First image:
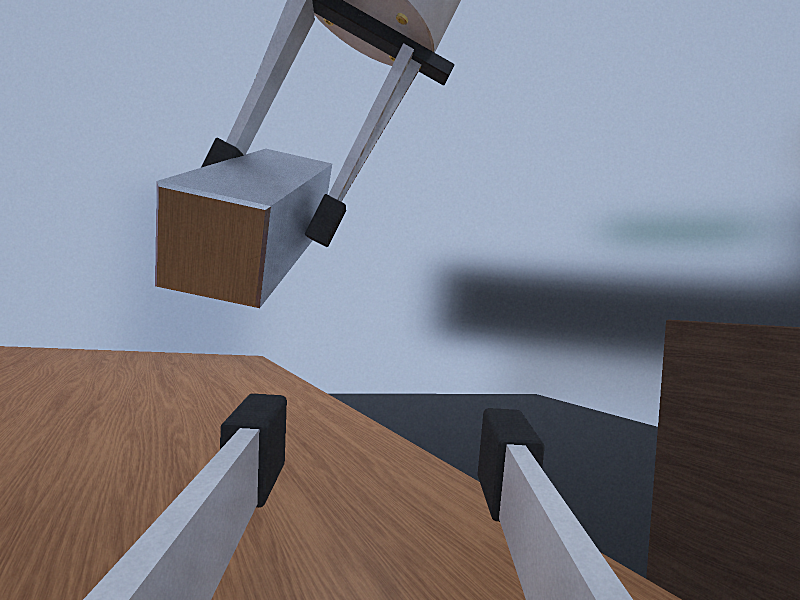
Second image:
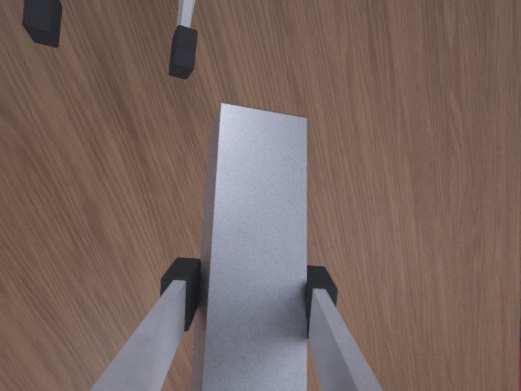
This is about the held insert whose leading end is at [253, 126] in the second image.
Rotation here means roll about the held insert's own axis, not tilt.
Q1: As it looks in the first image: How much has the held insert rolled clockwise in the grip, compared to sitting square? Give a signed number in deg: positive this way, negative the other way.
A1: -15

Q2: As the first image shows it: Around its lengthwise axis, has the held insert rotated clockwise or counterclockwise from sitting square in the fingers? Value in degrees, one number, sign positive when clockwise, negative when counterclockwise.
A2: -15

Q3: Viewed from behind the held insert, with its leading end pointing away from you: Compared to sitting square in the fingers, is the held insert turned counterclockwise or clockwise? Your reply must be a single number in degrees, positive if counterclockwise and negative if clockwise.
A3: -15

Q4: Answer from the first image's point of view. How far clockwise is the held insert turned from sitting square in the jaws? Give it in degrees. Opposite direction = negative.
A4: -15
